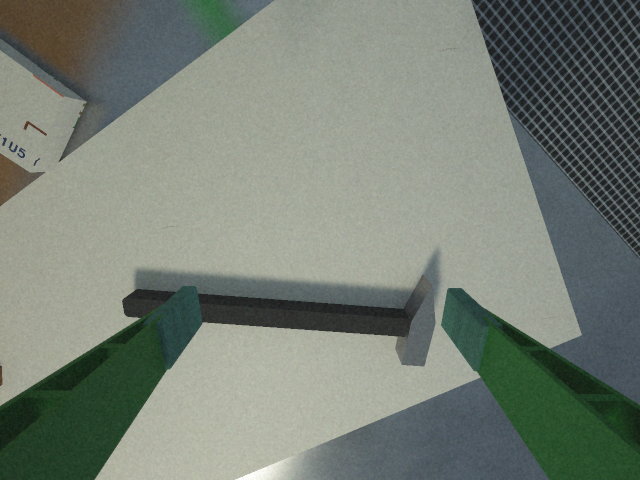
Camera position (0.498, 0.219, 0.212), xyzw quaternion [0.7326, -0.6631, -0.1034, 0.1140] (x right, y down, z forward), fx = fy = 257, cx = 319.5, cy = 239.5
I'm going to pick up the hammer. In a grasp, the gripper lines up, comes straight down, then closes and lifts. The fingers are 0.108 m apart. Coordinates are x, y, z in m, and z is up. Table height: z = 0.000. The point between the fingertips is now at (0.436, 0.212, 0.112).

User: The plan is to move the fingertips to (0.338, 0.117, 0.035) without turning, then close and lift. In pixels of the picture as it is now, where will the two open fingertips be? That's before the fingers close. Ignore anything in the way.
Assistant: (357, 365) and (483, 366)

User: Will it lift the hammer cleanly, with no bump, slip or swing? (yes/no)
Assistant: no

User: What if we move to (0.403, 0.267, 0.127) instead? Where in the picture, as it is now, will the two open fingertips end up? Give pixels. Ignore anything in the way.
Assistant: (56, 379) and (313, 381)

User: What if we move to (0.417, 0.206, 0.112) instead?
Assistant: (216, 341) and (448, 343)
